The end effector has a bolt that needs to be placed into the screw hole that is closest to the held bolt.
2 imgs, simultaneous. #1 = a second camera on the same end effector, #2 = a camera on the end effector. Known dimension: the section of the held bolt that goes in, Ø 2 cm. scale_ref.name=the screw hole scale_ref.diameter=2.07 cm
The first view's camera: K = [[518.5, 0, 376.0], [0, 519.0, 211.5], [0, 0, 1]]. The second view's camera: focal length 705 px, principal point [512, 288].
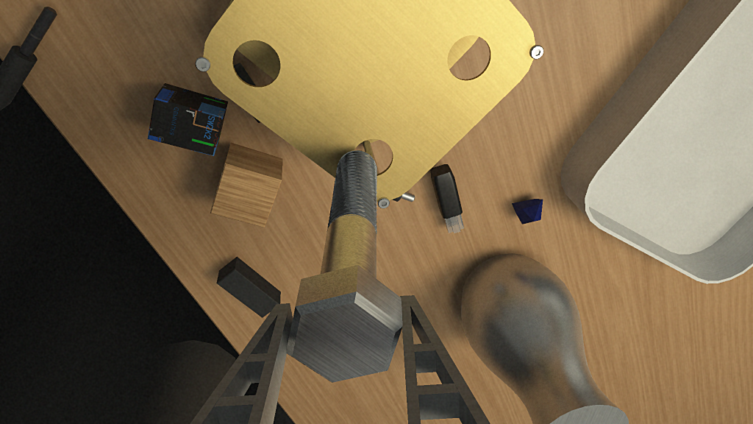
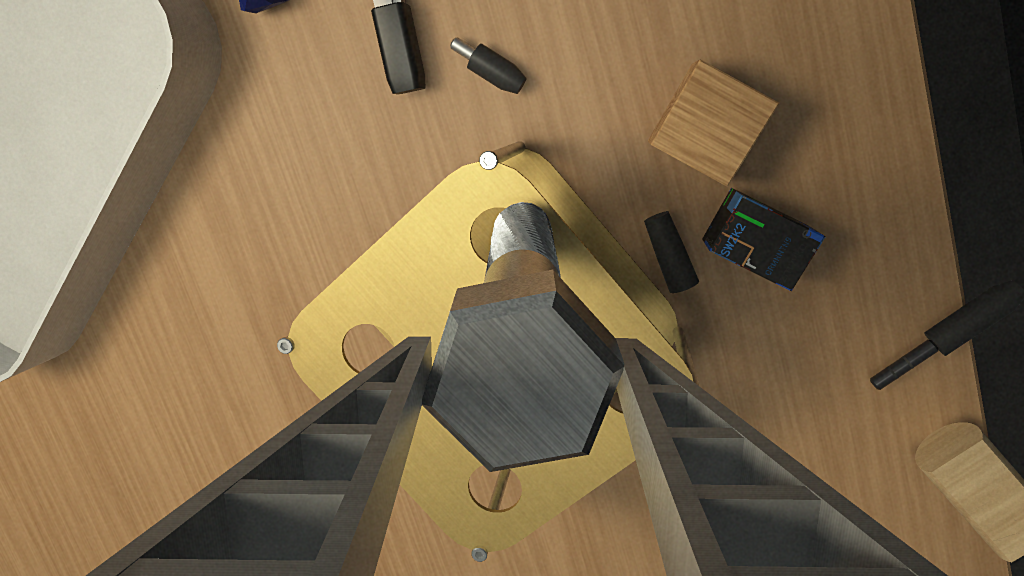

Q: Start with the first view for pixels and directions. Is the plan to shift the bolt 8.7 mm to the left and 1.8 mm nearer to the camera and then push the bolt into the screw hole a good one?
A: Not yet. That move goes the wrong way. Tilt the bolt's tail end 7° to the right and 4° further from the camera, pivoting on its tip. Shift the bolt 8.7 mm to the right and 1.8 mm nearer to the camera. Then slide it straight in.
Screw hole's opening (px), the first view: [372, 158]
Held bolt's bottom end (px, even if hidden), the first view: [357, 167]
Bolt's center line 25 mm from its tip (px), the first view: [355, 190]
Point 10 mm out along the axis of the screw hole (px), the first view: [375, 166]
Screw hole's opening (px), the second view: [499, 237]
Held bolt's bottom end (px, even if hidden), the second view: [522, 230]
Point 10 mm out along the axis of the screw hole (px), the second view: [494, 242]
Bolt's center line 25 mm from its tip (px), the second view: [522, 248]
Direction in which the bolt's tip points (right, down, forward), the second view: [0.02, -0.30, 0.96]
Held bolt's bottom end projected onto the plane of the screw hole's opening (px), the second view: [523, 229]
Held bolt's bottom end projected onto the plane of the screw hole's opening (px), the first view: [356, 165]
